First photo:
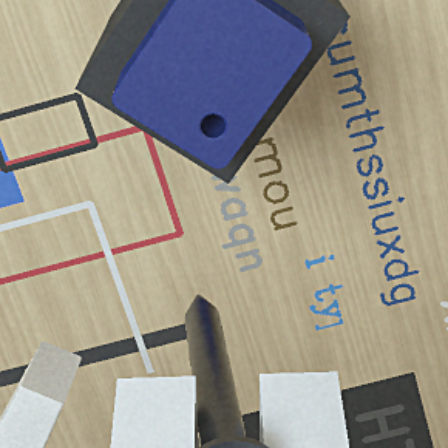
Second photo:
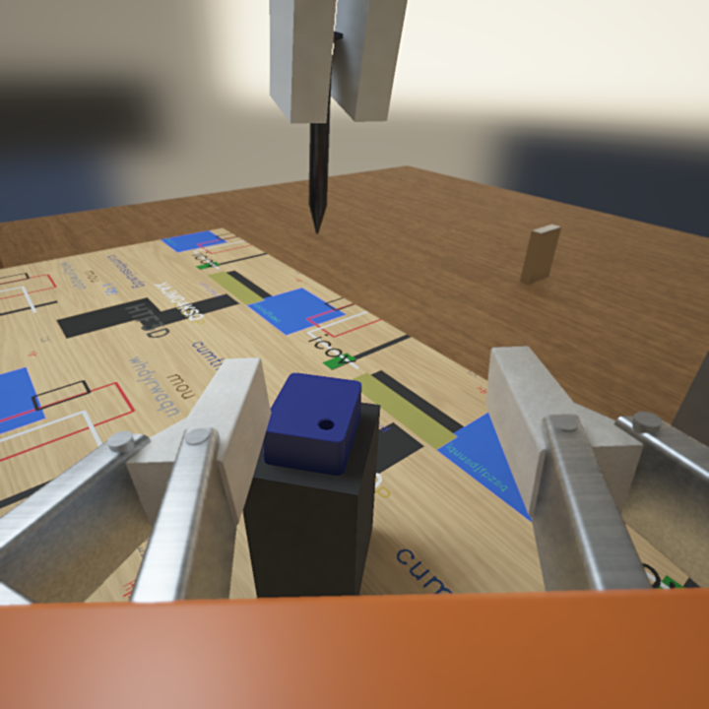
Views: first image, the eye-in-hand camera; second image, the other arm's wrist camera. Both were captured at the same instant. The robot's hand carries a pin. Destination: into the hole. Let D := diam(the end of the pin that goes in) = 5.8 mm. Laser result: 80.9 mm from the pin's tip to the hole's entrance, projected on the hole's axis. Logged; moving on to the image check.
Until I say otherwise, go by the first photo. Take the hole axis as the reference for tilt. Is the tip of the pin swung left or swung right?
It's swung left.

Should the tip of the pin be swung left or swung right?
It should be swung right.

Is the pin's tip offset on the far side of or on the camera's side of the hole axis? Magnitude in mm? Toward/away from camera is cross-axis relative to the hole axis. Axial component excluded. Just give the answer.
far side, 1.7 mm

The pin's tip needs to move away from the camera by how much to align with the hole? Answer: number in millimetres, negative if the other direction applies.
-1.7

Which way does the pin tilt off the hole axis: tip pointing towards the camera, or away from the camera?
away

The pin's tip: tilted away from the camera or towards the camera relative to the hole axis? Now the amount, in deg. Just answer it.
away, 6°
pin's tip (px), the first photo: [198, 296]
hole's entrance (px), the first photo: [213, 127]
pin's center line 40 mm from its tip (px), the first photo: [221, 428]
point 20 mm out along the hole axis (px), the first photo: [213, 155]
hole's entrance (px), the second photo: [326, 423]
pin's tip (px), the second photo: [317, 233]
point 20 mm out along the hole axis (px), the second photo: [326, 384]
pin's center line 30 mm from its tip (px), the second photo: [319, 127]
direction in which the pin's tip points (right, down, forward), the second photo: [-0.06, 0.90, 0.43]
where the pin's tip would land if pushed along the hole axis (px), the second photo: [321, 428]
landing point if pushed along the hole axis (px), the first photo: [202, 133]

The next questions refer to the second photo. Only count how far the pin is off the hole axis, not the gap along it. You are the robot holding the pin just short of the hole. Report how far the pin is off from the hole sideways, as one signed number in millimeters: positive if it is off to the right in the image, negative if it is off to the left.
-2.1 mm
